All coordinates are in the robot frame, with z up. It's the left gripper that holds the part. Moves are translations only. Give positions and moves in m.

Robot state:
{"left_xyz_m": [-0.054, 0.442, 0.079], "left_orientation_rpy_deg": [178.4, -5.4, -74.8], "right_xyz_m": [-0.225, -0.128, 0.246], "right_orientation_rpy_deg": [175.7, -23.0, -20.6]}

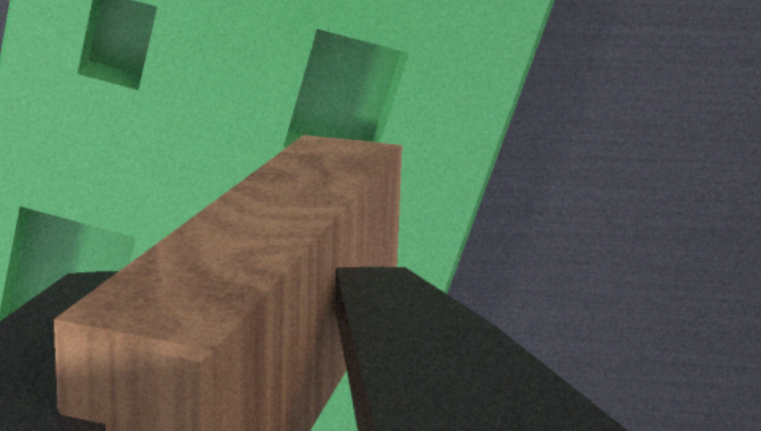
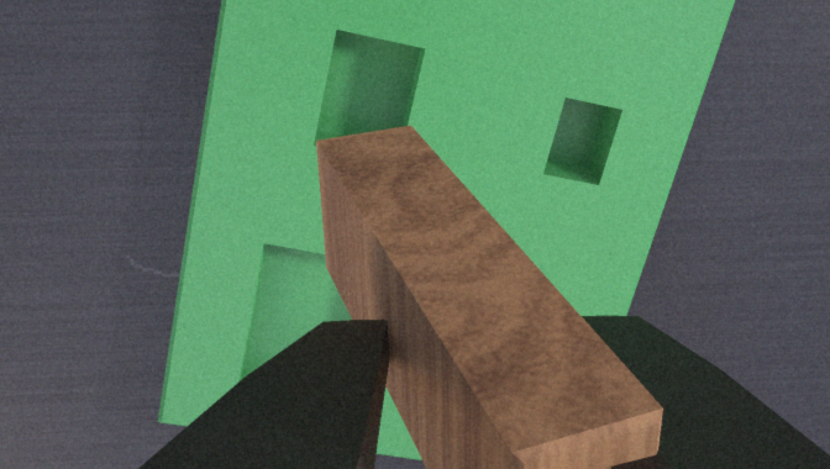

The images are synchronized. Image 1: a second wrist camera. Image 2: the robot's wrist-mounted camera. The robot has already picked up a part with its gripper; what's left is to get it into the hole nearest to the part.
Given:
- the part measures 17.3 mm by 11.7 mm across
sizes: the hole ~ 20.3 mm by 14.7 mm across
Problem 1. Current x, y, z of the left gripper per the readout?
[-0.054, 0.442, 0.079]
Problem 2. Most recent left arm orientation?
[178.4, -5.4, -74.8]
